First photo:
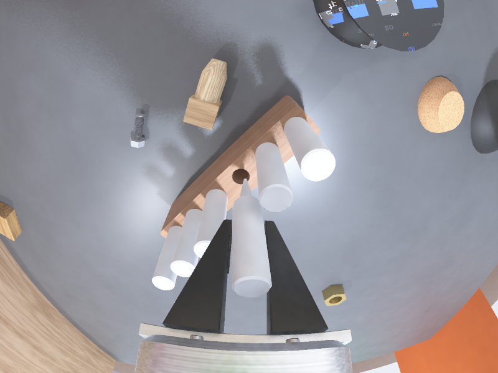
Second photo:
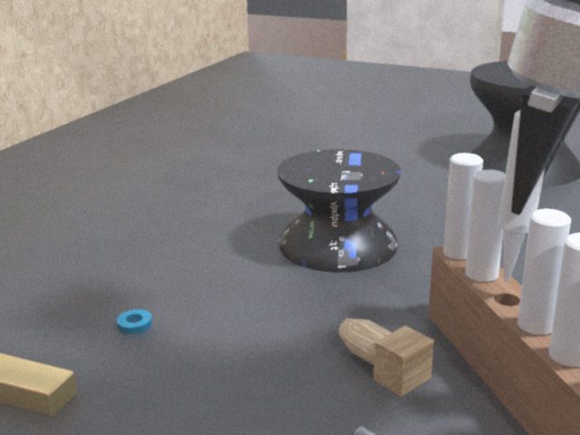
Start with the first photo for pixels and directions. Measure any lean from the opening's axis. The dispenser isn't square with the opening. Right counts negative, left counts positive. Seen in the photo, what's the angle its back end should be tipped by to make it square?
2°

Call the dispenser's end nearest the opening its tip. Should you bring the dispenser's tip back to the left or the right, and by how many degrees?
The right, 2°

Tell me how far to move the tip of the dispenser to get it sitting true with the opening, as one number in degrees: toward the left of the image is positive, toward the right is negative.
-2°

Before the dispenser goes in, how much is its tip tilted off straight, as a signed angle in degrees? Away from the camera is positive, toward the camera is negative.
-2°

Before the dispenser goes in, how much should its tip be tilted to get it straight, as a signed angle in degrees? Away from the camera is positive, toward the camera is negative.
+2°

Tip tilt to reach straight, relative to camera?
2° away from the camera.

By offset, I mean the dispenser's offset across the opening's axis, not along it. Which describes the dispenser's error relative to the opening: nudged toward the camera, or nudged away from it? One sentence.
It's nudged toward the camera.

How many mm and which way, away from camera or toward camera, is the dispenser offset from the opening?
2 mm toward the camera.

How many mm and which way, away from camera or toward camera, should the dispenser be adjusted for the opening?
2 mm away from the camera.

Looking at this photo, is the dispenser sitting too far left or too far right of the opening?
It's sitting too far right.

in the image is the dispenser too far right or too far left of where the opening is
too far right

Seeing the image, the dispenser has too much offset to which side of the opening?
The right
